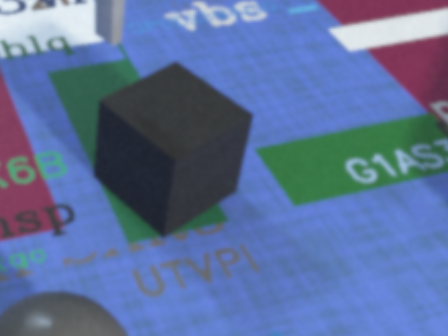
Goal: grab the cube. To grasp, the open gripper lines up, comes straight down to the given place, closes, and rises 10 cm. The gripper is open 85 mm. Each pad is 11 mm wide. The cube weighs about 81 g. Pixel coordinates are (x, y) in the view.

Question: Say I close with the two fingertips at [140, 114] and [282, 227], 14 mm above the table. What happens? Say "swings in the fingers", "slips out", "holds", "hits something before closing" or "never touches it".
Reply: holds
